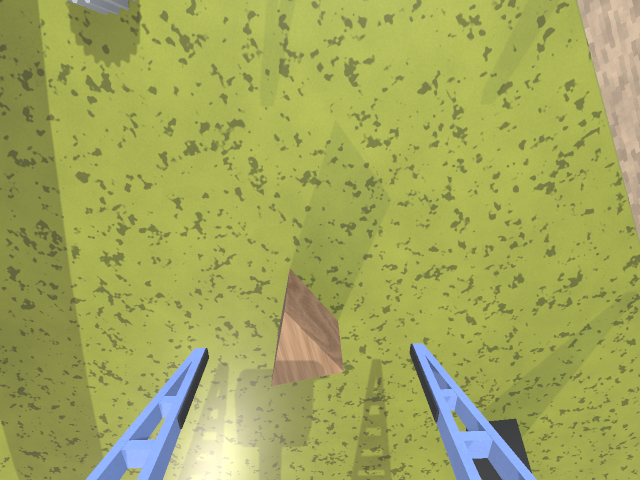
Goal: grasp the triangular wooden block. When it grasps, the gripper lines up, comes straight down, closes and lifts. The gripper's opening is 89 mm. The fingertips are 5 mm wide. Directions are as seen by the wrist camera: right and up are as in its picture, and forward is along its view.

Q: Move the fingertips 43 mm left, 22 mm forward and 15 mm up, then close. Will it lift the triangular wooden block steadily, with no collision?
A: No

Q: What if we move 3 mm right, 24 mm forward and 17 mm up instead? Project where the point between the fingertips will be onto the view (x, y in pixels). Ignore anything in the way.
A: (317, 302)

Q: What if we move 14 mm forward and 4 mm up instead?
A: (310, 333)

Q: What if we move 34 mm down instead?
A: (309, 427)

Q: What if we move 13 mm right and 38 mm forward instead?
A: (335, 328)
